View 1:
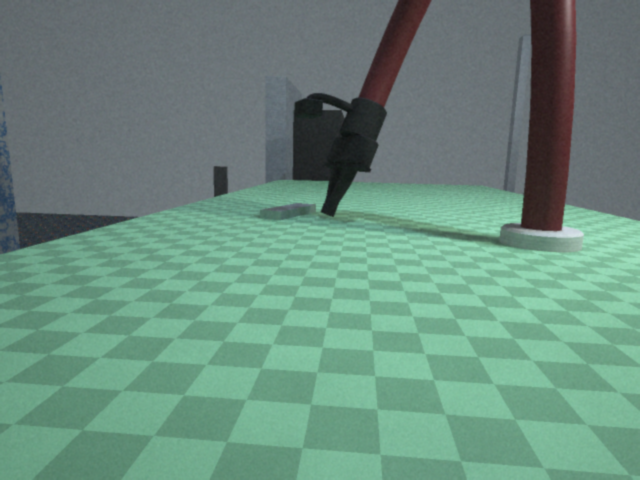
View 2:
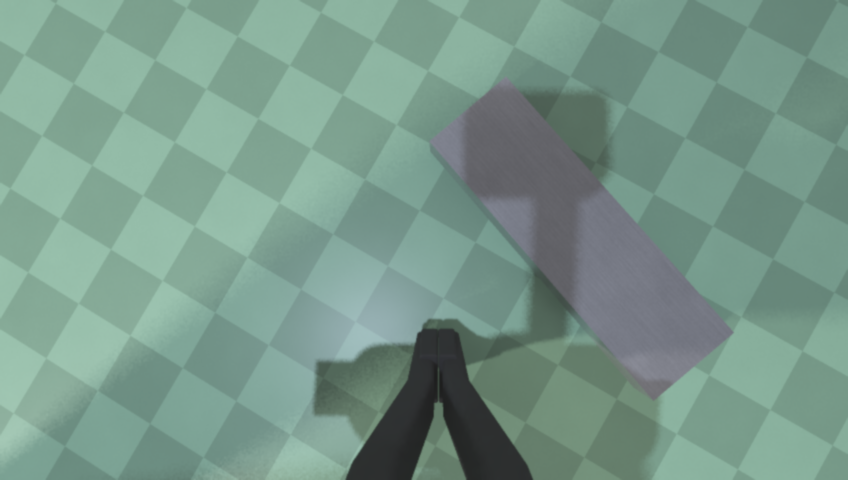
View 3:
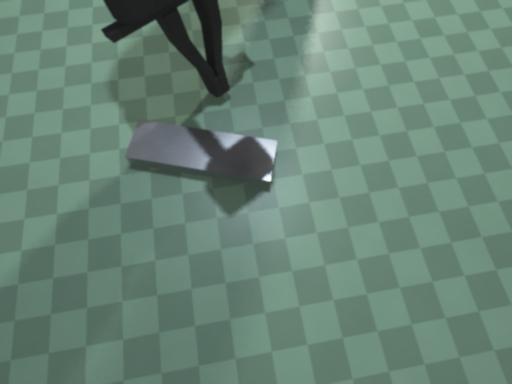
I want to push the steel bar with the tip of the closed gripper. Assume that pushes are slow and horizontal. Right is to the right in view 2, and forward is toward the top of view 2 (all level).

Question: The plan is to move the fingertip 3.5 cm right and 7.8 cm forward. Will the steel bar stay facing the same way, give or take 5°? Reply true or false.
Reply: false
